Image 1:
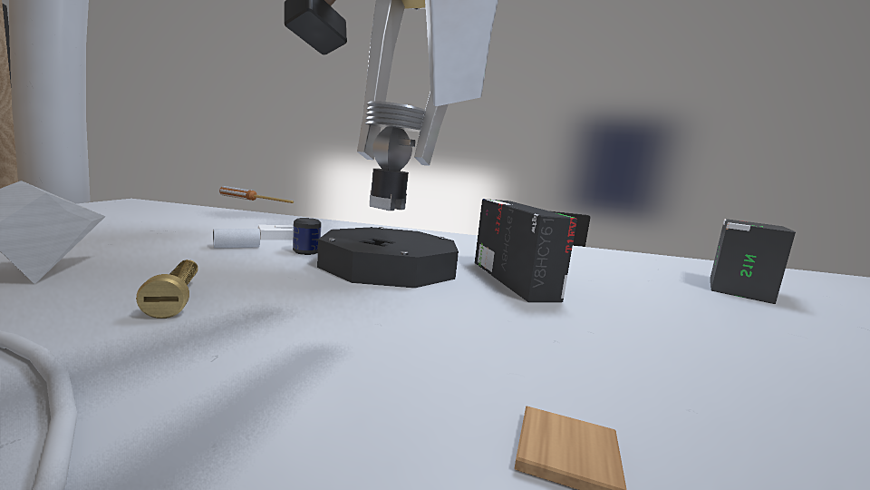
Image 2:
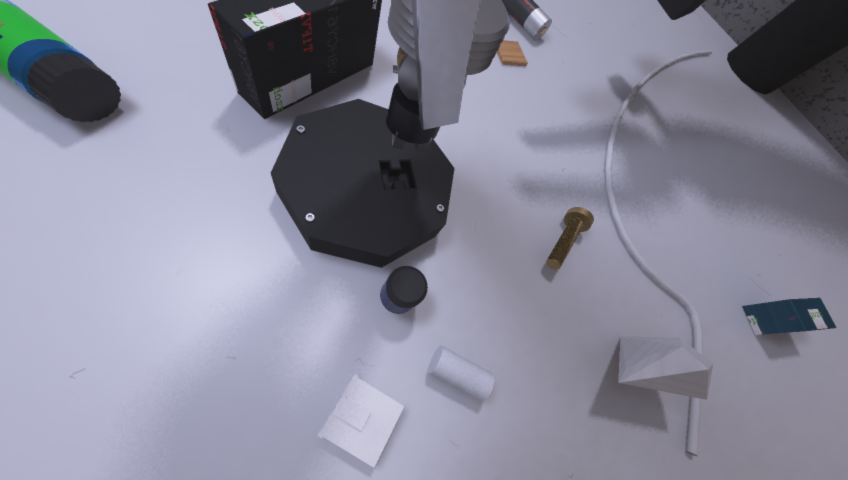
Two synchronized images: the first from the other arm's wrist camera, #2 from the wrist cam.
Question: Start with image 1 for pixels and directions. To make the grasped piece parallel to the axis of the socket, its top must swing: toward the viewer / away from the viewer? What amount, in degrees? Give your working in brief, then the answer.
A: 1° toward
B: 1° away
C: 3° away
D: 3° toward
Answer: If it were straight, the grasped piece would be seen about 83° from end-on
It's seen about 82° from end-on
Its top leans 83 - 82 = 1° toward the viewer, so its bottom points away from the viewer
=> B
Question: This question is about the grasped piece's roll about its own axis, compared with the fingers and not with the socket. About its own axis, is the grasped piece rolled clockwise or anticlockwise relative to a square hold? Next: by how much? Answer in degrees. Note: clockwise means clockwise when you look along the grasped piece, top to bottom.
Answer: Clockwise, 10°
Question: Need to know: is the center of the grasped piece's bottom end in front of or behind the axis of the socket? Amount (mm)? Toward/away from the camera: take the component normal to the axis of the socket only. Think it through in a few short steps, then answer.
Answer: Image 1: bottom at (387, 208), socket at (377, 242)
Image 2: bottom at (408, 137), socket at (397, 174)
Let g be the gap along the axis, d the offset away from image 1's camera, and s the offset to the right in image 1
s ≈ 4.8 mm
In image 1 it looks 23.9 mm out along the axis: 0.98 g + 0.2 d = 23.9
In image 2 it looks 19.9 mm out along the axis: 0.58 g - 0.66 d + 0.47 s = 19.9
Solving: g = 25.3 mm, d = -4.5 mm
=> In front, 4.5 mm
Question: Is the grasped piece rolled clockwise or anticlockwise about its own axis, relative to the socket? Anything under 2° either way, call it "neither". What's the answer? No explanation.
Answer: Clockwise
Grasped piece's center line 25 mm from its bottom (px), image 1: (390, 171)
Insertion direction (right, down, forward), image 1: [-0.10, 0.98, 0.20]
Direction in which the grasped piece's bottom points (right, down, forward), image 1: [-0.13, 0.97, 0.22]
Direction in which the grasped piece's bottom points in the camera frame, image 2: [-0.28, 0.40, 0.87]
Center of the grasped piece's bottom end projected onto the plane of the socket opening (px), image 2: (398, 165)
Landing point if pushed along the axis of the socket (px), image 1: (384, 243)
